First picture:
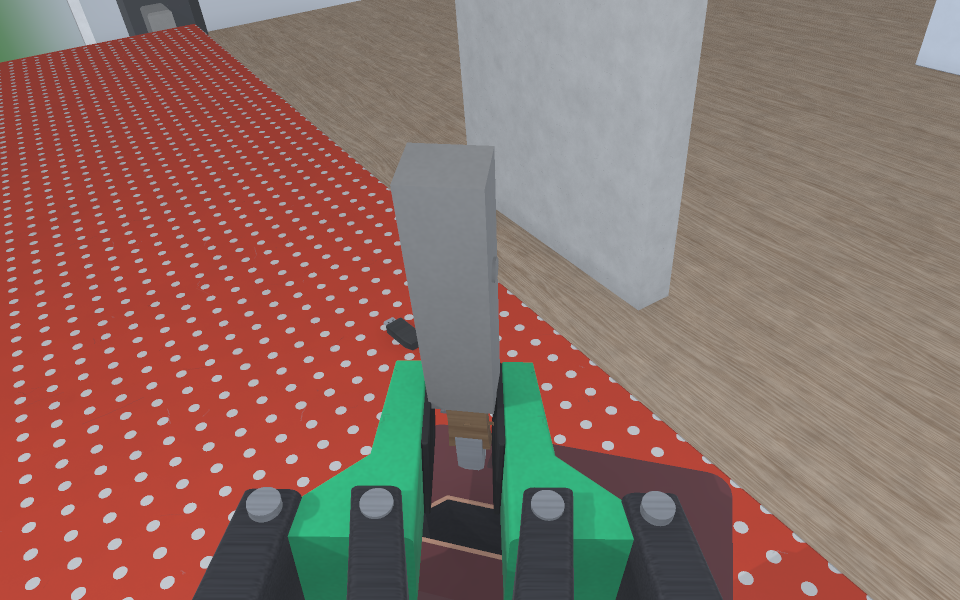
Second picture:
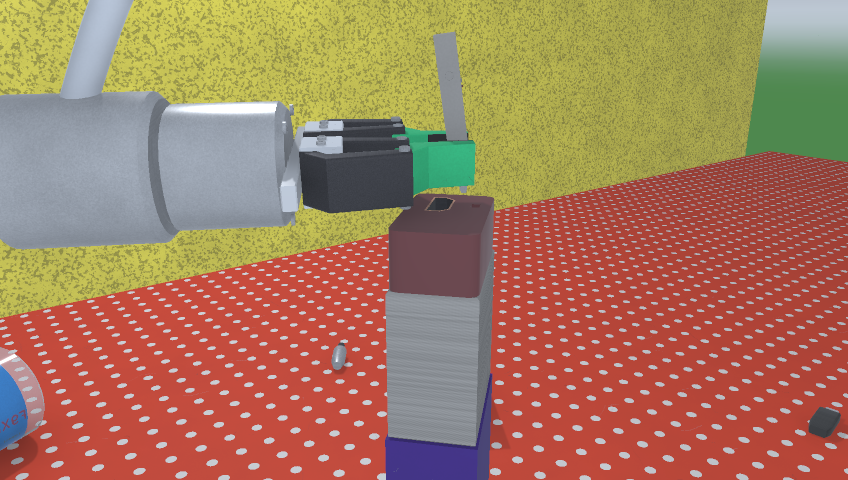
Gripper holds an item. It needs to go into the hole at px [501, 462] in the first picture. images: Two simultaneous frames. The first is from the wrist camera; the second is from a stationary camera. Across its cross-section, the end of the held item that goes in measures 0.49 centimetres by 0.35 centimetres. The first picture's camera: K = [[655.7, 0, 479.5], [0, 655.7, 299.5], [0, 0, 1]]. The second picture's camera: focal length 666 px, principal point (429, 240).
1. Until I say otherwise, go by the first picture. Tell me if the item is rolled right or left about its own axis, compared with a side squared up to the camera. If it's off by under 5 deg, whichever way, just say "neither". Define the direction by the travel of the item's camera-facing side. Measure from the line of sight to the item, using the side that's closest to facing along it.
Left
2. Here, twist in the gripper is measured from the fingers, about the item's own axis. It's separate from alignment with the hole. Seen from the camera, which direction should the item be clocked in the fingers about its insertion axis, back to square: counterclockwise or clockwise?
counterclockwise
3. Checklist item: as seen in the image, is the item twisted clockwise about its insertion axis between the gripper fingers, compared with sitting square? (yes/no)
Yes
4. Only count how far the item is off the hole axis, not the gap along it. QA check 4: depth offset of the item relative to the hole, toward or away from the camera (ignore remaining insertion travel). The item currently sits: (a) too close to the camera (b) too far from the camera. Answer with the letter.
a
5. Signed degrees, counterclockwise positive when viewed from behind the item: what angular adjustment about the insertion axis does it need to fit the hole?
-8
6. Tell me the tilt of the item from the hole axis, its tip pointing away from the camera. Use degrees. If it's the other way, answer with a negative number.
8
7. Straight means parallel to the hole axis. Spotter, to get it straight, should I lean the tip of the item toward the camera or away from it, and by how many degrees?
Toward the camera, 8°
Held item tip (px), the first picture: (472, 465)
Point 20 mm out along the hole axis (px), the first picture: (496, 392)
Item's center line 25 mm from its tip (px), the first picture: (465, 387)
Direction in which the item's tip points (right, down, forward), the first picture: [0.04, 0.70, 0.71]
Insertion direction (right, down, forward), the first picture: [0.07, 0.79, 0.60]
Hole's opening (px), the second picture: (475, 205)
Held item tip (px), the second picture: (463, 192)
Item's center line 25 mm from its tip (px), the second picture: (457, 137)
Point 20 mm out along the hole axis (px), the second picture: (476, 161)
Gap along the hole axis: 5 mm
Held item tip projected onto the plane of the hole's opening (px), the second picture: (463, 203)
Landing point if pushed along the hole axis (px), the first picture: (474, 481)
